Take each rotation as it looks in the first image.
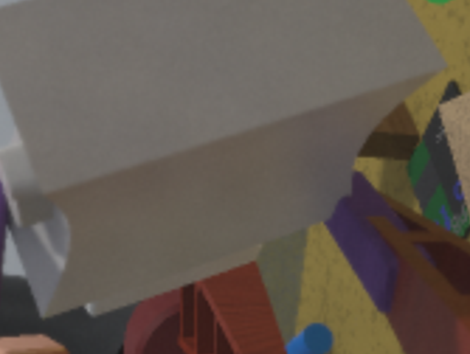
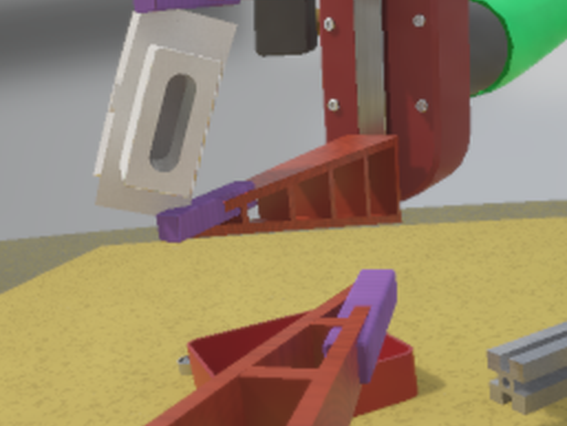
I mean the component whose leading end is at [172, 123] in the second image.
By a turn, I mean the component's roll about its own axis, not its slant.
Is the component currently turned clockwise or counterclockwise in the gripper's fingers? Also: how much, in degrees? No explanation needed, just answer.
counterclockwise, 20 degrees
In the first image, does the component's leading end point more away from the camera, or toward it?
away
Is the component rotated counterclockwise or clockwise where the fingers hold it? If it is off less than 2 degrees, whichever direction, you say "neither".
counterclockwise
